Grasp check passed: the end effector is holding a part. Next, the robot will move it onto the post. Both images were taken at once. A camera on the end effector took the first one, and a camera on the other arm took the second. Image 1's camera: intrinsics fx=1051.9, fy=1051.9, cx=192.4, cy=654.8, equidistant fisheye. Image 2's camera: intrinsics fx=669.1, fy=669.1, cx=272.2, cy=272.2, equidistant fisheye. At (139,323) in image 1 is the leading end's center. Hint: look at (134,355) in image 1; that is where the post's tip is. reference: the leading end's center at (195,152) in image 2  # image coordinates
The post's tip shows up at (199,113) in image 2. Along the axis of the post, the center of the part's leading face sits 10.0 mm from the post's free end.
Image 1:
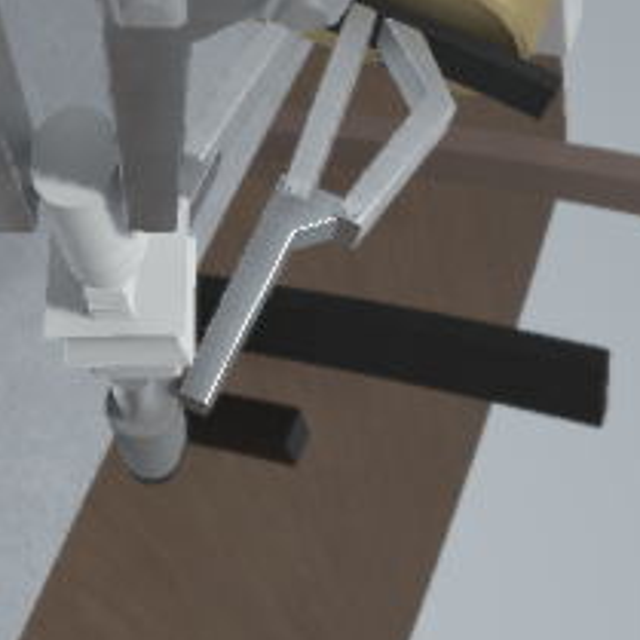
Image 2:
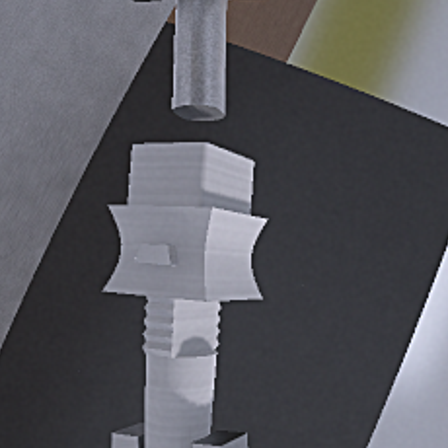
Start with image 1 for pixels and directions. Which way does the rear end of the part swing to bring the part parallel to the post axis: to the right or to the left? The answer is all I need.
right
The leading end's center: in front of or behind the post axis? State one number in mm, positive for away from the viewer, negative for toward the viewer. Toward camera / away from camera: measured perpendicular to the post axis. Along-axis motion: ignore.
3.6
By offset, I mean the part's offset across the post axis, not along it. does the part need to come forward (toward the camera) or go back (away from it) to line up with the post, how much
forward, 3.6 mm
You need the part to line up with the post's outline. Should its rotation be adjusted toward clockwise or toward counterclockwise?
It should be adjusted toward clockwise.
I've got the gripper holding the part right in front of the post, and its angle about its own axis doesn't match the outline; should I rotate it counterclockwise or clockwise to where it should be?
Rotate it 15° clockwise.
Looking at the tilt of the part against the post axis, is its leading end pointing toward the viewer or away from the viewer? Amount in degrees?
toward, 2 deg
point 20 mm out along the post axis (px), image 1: (127,326)
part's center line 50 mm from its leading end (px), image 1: (100,223)
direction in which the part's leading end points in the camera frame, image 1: [0.08, 0.03, 1.00]
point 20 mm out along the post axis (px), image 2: (198,199)
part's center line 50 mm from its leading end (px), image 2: (180,377)
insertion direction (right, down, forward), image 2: [0.00, -1.00, 0.00]
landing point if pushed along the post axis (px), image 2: (196,108)
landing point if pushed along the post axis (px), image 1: (141,338)
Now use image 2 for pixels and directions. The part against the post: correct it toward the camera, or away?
away
